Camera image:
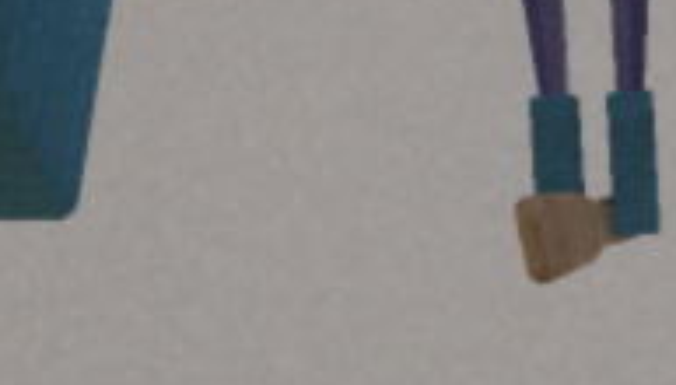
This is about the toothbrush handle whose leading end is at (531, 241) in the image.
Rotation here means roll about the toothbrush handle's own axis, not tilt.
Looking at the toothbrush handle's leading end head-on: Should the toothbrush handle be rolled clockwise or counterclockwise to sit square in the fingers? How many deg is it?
11° clockwise
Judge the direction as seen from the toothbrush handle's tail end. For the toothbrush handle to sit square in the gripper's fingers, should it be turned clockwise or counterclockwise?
Counterclockwise
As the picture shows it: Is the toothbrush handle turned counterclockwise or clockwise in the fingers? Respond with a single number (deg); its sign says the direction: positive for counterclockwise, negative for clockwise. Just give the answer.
11
